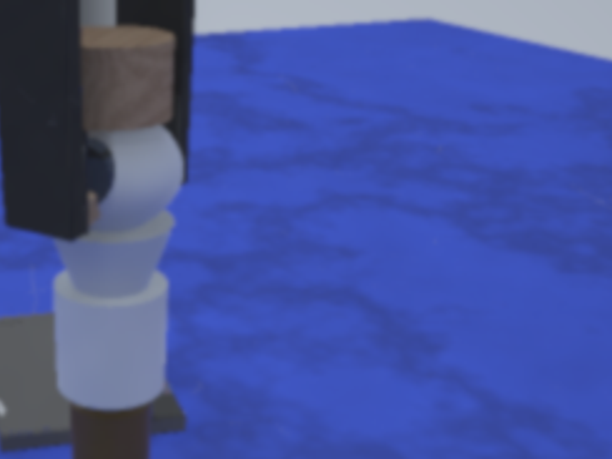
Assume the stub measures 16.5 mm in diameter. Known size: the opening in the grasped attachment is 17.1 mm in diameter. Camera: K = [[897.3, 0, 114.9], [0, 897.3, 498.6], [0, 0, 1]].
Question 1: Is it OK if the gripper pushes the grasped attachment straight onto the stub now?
Yes. It's lined up and straight, so push it straight on.
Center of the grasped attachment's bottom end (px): (110, 383)
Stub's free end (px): (110, 392)
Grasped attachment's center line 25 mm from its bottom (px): (110, 262)
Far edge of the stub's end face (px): (110, 375)
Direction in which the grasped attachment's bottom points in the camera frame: [0.00, 0.81, 0.59]
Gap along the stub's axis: 2 mm
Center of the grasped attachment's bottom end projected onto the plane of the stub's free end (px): (110, 393)
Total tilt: 0°
